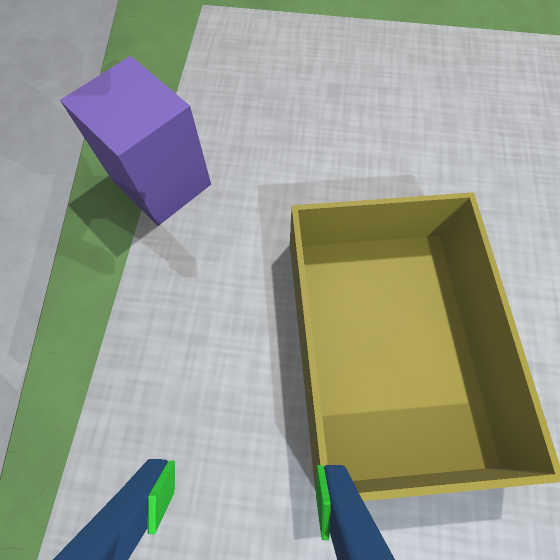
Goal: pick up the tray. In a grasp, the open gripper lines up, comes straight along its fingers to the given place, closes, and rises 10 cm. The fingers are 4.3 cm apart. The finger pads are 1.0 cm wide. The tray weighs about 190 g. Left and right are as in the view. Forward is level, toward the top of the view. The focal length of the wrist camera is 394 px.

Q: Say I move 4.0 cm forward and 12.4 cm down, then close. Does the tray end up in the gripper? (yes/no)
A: no

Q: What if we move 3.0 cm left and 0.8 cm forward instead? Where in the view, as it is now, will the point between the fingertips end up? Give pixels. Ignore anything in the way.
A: [149, 448]

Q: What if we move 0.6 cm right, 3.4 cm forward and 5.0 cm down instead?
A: [269, 384]

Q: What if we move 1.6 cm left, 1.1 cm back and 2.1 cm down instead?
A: [202, 508]

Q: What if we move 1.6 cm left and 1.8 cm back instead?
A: [188, 549]
